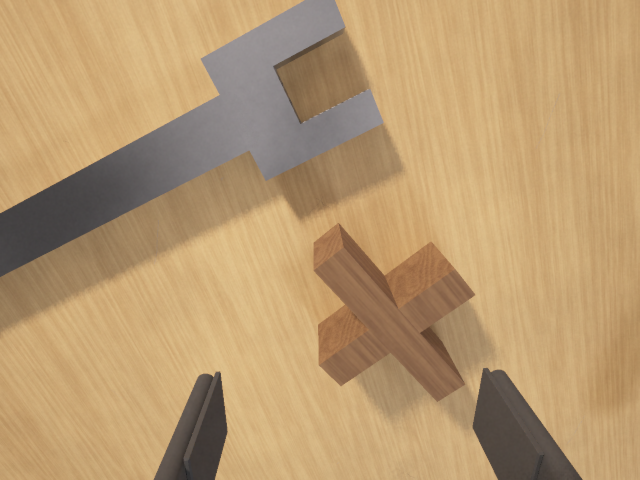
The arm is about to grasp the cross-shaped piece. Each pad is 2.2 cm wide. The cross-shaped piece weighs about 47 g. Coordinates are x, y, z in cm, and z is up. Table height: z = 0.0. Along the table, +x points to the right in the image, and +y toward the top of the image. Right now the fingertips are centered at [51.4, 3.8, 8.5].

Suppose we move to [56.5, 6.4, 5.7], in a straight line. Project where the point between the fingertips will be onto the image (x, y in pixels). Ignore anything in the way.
[494, 276]

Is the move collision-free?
Yes.
